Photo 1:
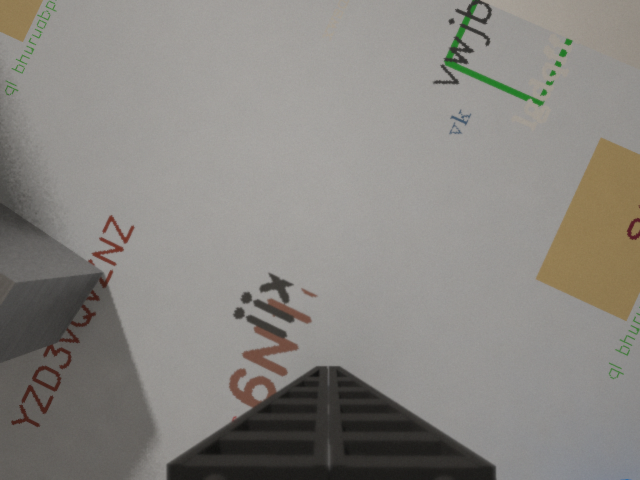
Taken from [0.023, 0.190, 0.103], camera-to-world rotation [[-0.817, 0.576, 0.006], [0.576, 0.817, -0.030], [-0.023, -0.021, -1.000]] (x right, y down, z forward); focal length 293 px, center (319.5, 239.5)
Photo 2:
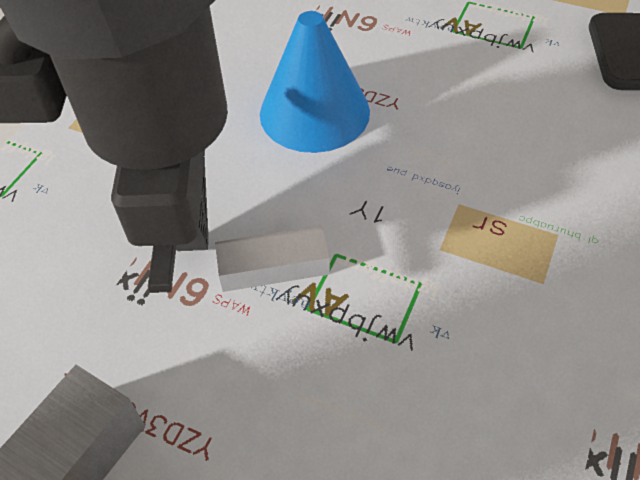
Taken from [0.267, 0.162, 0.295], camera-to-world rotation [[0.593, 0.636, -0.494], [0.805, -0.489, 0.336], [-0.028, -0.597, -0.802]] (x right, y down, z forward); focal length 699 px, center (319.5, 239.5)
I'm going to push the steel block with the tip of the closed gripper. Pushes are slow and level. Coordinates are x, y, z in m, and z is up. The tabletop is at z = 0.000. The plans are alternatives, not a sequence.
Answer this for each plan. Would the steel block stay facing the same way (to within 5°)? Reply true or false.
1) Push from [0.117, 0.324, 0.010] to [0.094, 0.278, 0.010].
true
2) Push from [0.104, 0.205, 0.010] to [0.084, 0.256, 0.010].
false
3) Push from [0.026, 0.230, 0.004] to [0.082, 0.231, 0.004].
false
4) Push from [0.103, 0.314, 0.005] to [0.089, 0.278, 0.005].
true
